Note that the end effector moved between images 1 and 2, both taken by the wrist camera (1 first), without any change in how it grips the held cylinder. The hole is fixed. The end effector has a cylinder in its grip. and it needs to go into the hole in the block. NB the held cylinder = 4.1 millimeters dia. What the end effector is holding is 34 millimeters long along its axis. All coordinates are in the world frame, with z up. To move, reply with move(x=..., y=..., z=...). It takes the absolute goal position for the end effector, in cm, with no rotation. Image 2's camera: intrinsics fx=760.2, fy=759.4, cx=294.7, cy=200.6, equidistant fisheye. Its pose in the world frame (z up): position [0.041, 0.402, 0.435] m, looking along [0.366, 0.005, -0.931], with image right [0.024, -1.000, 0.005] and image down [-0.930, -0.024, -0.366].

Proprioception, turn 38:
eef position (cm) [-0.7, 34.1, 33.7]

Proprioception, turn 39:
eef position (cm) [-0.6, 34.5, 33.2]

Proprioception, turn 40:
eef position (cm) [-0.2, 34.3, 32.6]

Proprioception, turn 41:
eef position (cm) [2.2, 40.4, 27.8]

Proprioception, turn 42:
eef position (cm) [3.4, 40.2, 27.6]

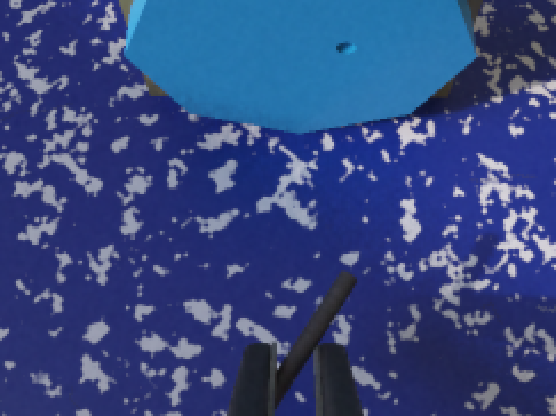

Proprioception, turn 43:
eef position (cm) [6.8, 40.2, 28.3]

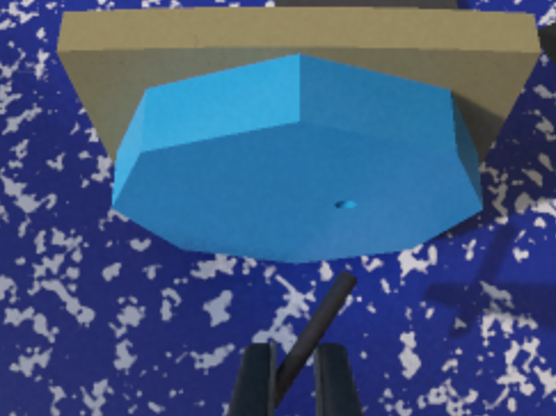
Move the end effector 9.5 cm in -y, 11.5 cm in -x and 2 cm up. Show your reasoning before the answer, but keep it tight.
Now at [6.8, 40.2, 28.3]
Move by [-11.5, -9.5, 2.0]
x: 6.8 - 11.5 = -4.7
y: 40.2 - 9.5 = 30.7
z: 28.3 + 2.0 = 30.3
=> move(x=-4.7, y=30.7, z=30.3)

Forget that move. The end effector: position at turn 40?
[-0.2, 34.3, 32.6]
